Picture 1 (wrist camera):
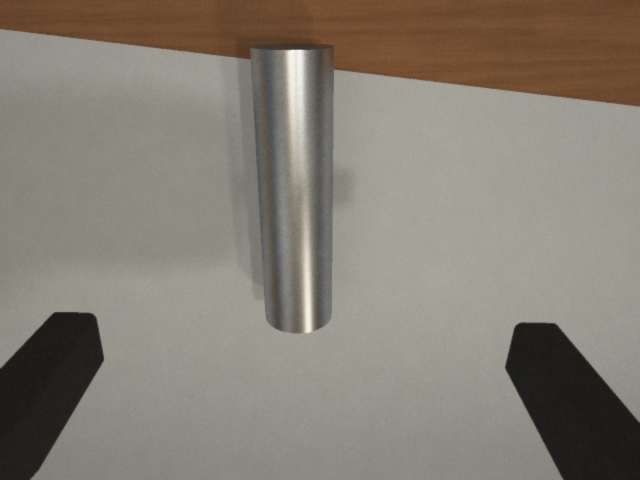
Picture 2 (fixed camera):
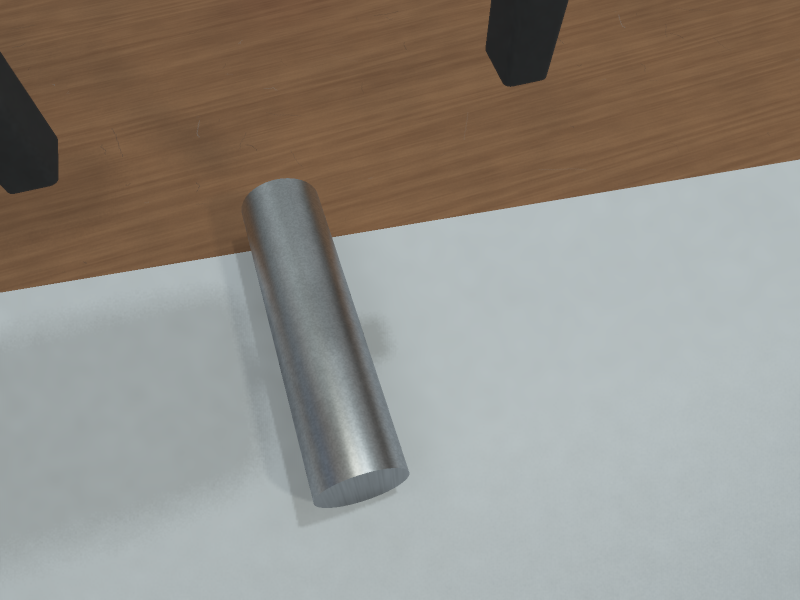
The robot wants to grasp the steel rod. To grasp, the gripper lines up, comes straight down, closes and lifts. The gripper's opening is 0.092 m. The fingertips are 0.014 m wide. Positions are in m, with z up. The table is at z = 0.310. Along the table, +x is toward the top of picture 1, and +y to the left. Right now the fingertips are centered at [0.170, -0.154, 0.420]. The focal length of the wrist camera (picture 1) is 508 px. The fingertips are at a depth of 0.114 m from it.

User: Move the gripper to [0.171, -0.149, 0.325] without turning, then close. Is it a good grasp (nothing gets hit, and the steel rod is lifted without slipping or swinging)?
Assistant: Yes

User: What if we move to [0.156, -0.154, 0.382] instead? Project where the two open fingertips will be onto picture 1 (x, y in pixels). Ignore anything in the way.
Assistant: [156, 302] and [460, 309]

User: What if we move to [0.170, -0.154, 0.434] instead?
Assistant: [72, 383] and [534, 392]
